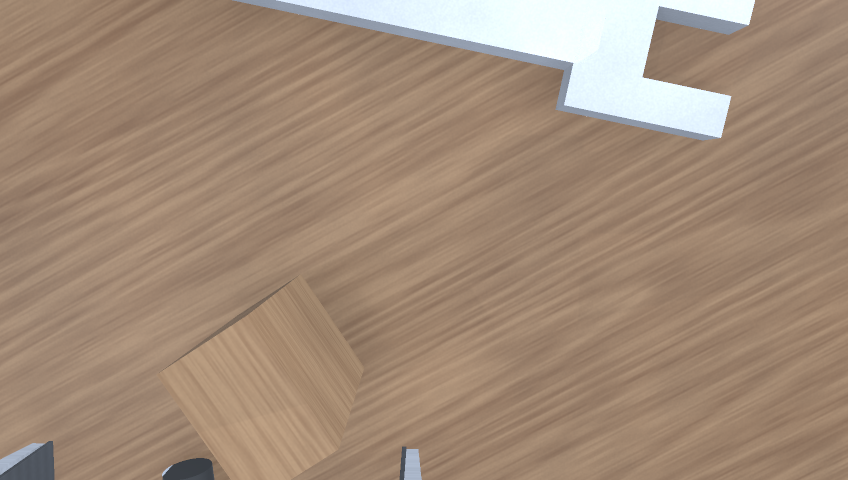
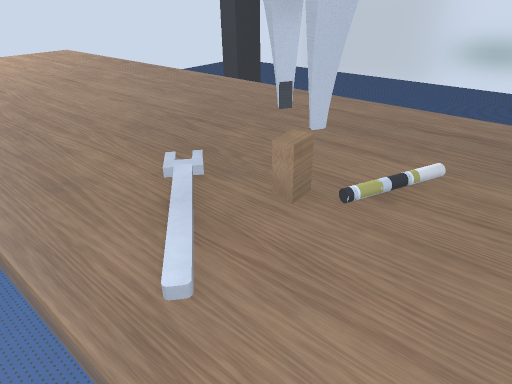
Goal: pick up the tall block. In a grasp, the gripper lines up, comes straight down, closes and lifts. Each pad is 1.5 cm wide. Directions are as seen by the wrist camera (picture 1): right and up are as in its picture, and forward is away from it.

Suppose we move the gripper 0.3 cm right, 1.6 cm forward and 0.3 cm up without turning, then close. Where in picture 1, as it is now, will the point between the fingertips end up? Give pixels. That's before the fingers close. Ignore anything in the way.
[261, 437]

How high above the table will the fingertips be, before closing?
6.8 cm

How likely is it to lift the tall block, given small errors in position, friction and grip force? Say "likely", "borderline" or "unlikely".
unlikely
